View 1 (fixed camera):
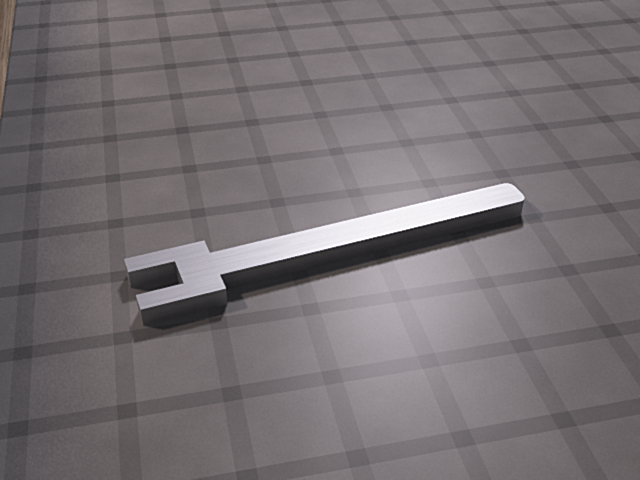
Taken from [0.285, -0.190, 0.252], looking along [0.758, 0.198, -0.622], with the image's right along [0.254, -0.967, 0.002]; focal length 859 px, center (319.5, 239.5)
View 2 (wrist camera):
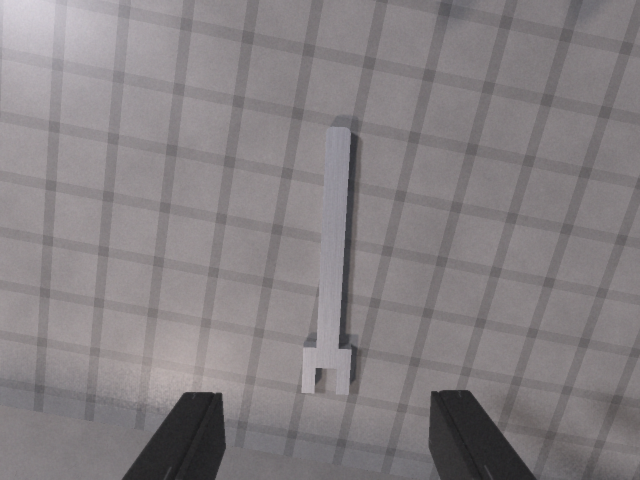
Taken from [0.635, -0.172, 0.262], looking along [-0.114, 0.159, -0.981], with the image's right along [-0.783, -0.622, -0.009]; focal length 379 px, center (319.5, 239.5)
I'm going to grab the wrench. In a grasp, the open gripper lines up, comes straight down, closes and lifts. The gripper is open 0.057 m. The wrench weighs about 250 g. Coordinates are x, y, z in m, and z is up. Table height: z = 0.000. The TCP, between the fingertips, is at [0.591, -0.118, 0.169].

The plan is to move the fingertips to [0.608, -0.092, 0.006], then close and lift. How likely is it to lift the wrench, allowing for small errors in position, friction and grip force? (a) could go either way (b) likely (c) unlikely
c

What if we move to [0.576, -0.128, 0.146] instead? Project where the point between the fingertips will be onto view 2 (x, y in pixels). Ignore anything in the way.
[380, 379]

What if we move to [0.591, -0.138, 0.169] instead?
[372, 368]
